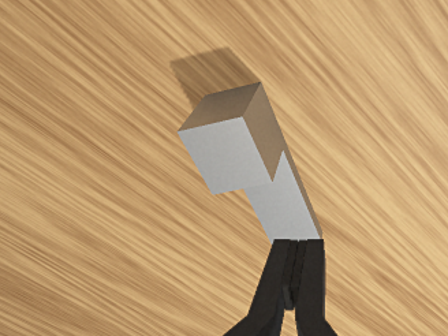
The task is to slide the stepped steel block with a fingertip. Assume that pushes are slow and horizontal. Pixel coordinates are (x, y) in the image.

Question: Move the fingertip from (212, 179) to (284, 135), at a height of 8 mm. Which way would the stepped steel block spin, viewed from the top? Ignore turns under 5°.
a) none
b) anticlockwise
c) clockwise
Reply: b
